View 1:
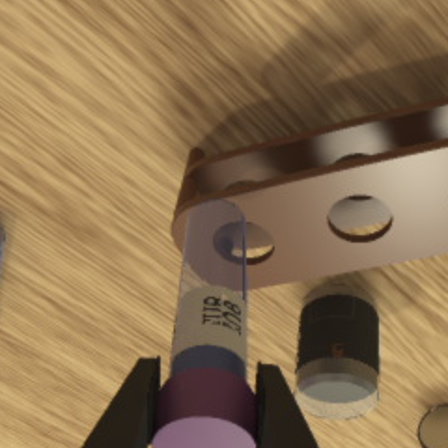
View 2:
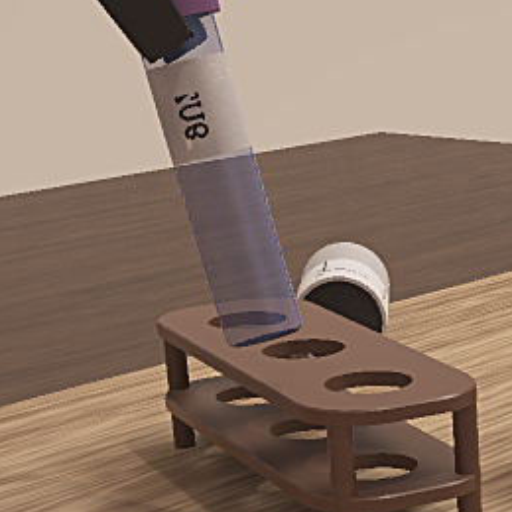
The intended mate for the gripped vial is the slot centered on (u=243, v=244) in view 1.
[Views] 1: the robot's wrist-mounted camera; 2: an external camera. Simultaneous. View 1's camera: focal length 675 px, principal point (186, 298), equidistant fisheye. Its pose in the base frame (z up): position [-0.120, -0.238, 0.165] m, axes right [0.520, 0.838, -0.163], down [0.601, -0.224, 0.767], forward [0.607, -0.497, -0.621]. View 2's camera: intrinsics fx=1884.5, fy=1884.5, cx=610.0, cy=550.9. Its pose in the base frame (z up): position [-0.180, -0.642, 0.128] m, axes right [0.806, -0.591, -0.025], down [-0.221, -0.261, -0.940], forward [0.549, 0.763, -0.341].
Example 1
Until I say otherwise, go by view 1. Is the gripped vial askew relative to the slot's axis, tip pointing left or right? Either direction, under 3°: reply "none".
Left
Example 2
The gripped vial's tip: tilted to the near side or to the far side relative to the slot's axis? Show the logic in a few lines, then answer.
Tip at (216, 222)
50 mm back along its center line: (208, 360)
If it were straight, that would be at (183, 390)
The difference has a component of 27.8 px to the near side
At about 2.63 px/mm, that's 27.8 / 2.63 = 10.6 mm
Its tail end leans asin(10.6 / 50) = 12° that way, so its tip points to the far side
So: Far side
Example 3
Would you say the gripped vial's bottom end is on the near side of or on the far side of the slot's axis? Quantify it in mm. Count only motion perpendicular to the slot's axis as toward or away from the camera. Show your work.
View 1: tip at (216, 222), slot at (243, 244)
View 2: tip at (265, 338), slot at (368, 382)
Let g be the gap along the axis, d the offset away from view 1's camera, and s the offset to the right in view 1
s ≈ -8.1 mm
In view 1 it looks -4.5 mm out along the axis: 0.72 g + 0.69 d + 0.02 s = -4.5
In view 2 it looks -19.1 mm across the axis (right is positive): 0.99 d + 0.13 s = -19.1
Solving: g = 11.4 mm, d = -18.2 mm
So: Near side, 18.2 mm
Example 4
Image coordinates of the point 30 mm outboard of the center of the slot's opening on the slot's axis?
(230, 327)
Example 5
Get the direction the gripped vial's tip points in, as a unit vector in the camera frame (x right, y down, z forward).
[0.06, -0.63, 0.77]
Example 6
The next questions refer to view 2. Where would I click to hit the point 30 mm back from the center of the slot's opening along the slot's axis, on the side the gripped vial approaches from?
(357, 232)
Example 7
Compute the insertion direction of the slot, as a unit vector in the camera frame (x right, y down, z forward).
[0.02, 0.94, 0.34]
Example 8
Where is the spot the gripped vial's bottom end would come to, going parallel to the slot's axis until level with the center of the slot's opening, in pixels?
(271, 395)
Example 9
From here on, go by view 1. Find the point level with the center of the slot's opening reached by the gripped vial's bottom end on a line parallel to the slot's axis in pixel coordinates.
(222, 192)
